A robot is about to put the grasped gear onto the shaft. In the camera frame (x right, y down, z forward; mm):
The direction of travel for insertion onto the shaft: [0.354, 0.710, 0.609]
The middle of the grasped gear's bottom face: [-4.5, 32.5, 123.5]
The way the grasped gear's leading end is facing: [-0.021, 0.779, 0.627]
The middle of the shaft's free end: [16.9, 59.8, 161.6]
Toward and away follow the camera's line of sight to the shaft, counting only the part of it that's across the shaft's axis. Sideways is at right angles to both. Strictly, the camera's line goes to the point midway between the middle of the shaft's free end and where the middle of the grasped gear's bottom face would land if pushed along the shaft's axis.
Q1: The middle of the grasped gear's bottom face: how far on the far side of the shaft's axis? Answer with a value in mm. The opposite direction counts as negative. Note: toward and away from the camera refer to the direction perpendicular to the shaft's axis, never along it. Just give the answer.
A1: -8

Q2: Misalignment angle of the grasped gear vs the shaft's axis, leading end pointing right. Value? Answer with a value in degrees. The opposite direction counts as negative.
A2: -20

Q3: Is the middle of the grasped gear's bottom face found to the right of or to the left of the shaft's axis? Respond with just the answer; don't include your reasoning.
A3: Left
